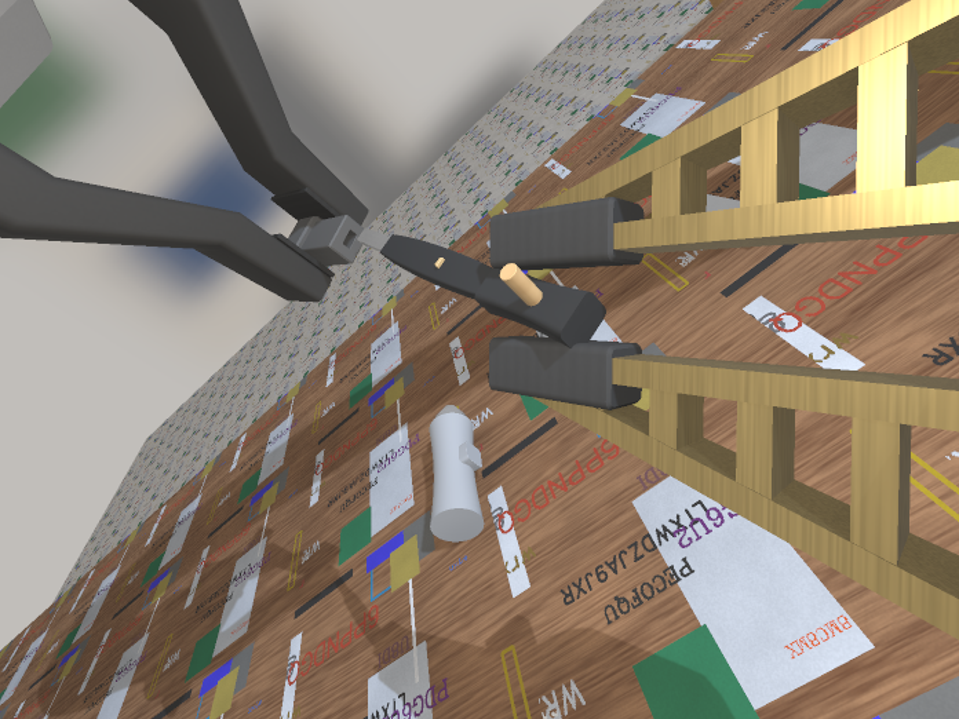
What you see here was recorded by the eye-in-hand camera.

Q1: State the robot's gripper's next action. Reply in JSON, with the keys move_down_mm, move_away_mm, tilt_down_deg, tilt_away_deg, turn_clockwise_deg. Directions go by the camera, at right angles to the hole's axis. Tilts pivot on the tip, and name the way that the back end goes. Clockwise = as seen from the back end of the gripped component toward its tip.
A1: {"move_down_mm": 0.3, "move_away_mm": -1.9, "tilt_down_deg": -13, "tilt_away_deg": 11, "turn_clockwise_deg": 0}
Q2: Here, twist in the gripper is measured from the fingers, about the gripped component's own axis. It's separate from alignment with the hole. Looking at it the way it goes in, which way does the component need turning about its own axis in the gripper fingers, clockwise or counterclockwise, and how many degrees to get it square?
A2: 32° counterclockwise
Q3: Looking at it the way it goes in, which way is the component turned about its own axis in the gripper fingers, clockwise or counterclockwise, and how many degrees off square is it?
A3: 32° clockwise
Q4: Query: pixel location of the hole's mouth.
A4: [350, 239]
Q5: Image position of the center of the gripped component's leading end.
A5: [363, 235]
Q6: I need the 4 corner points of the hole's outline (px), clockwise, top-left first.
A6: [350, 229], [357, 234], [349, 249], [342, 243]
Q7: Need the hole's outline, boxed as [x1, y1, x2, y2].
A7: [342, 229, 357, 249]
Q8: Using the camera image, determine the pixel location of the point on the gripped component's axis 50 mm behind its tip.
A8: [485, 284]
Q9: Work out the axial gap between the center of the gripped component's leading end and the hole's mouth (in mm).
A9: 3.3 mm
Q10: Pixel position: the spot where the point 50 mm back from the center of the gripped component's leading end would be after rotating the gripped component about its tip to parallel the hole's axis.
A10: [520, 210]
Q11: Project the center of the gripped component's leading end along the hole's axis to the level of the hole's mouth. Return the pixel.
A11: [355, 236]
